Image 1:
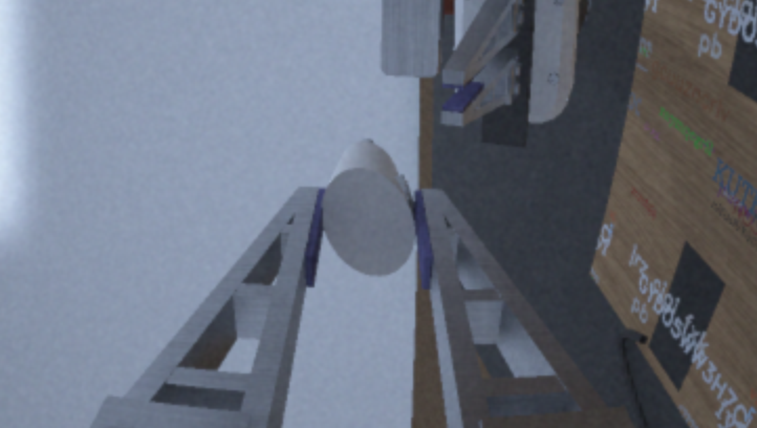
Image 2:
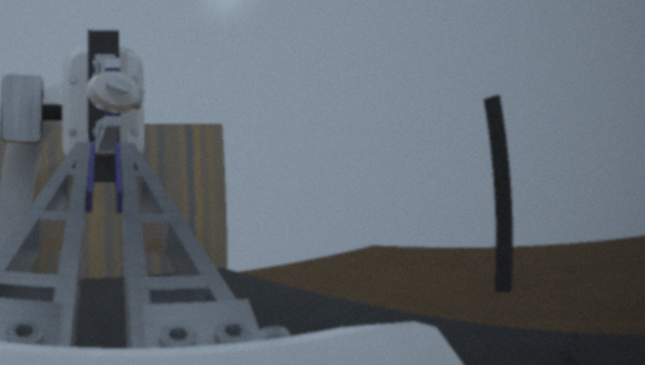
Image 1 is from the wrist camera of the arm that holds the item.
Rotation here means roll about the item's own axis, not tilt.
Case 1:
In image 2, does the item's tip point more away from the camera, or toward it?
Toward
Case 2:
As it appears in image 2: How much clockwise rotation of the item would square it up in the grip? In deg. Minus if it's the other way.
-19
